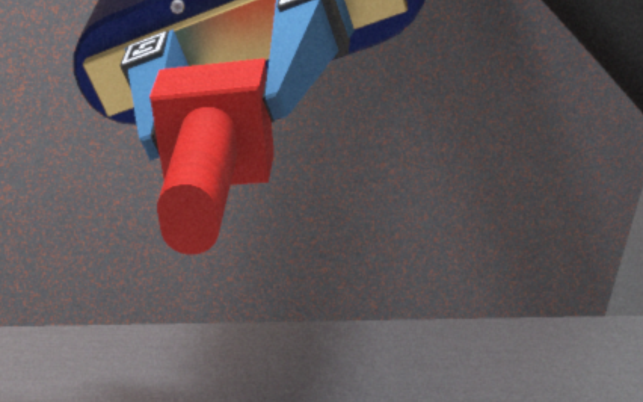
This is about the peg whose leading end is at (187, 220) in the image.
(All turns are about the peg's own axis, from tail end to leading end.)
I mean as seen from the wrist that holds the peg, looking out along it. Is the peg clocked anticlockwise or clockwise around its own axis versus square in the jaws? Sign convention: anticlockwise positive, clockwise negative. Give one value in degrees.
14.4

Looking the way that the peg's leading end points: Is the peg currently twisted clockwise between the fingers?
No
